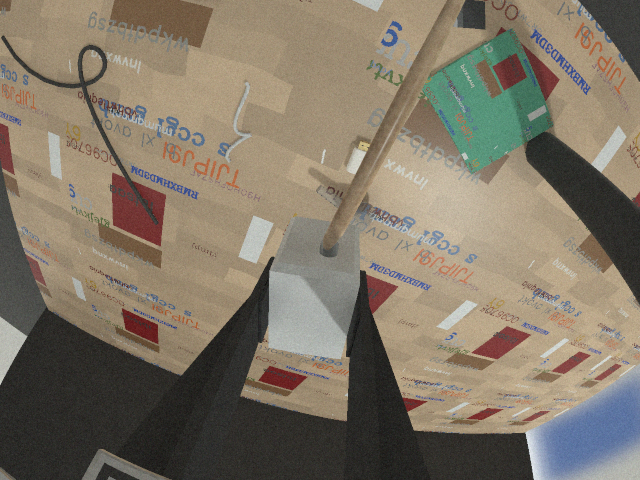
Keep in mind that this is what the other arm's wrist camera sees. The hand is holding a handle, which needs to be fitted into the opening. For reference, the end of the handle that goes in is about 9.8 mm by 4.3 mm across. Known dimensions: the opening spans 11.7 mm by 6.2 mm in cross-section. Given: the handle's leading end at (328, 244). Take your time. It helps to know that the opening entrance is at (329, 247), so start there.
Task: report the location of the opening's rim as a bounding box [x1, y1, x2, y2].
[319, 238, 338, 257]
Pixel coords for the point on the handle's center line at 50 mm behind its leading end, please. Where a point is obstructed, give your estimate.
(403, 103)
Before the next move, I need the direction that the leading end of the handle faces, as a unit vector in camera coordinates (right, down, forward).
[-0.35, 0.70, 0.63]
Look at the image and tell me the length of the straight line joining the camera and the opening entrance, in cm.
10.4 cm
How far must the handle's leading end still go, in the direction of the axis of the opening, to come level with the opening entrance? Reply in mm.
2.8 mm
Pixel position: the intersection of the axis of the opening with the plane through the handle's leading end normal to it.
(330, 240)
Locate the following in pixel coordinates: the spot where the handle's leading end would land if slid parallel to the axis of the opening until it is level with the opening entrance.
(327, 251)
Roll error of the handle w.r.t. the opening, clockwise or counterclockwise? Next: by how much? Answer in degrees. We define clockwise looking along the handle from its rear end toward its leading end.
clockwise, 20°
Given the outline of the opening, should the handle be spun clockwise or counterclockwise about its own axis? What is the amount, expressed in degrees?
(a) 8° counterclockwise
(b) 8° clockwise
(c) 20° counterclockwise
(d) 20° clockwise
c
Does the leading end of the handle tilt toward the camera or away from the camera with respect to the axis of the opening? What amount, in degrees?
away, 10°
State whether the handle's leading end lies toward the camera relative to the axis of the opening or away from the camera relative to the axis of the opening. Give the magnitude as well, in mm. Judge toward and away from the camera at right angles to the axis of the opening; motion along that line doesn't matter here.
toward, 2.5 mm
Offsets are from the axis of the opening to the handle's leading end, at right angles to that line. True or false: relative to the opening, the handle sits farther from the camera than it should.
False
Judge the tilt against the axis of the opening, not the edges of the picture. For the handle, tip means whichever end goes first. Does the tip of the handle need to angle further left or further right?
Further right
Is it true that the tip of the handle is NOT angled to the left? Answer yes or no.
no
